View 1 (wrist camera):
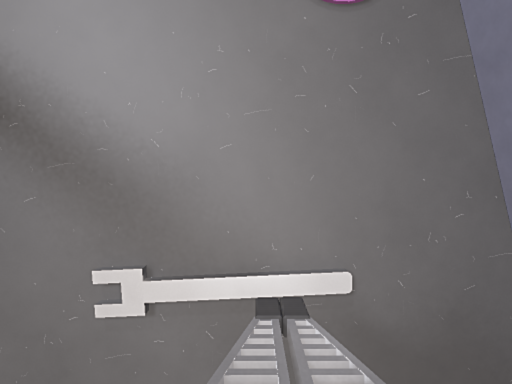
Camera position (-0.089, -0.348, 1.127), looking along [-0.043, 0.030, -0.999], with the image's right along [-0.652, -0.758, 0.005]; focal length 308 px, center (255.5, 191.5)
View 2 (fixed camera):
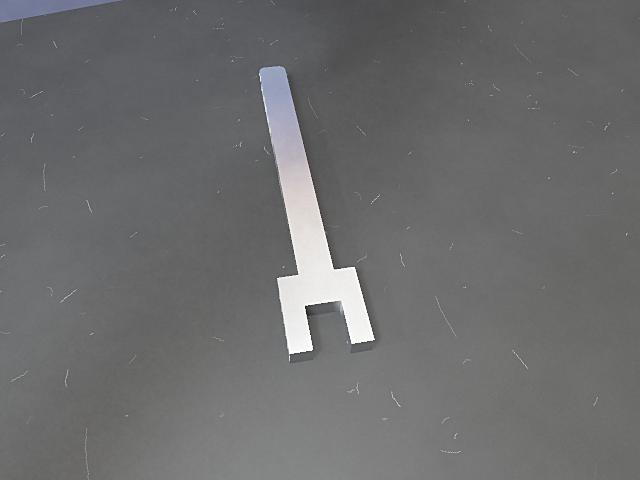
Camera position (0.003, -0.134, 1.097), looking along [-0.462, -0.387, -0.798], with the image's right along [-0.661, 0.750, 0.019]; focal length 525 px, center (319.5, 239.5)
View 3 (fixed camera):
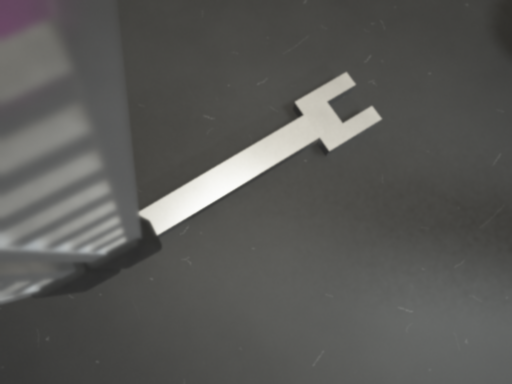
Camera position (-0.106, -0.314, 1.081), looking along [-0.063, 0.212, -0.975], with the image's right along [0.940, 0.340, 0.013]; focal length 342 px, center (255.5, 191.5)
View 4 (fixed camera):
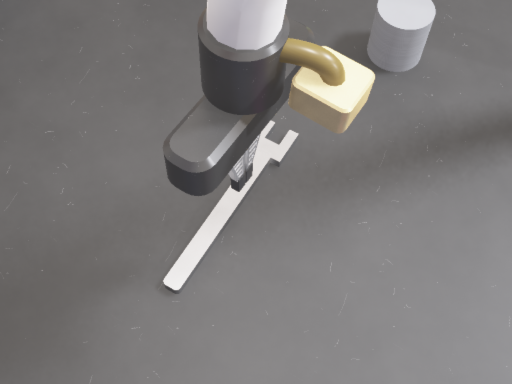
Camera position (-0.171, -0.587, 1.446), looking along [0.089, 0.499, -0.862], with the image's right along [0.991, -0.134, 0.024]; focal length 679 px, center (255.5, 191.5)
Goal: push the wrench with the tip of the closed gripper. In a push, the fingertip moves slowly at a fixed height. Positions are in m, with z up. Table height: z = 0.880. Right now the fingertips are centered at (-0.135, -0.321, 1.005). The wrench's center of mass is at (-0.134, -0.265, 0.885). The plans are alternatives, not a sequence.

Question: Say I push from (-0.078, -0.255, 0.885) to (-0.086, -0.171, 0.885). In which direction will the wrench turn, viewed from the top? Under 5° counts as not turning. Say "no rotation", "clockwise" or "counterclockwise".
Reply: counterclockwise

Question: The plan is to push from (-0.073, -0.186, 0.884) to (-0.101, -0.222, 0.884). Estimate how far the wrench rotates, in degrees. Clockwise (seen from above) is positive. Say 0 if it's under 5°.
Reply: 0

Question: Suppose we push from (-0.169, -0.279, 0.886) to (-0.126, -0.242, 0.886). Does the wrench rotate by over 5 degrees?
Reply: No.

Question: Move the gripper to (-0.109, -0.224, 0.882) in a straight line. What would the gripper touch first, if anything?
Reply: The wrench

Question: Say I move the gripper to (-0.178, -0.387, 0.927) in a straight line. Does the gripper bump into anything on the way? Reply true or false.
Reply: false

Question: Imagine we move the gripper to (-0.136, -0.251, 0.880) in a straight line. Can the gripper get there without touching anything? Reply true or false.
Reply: false
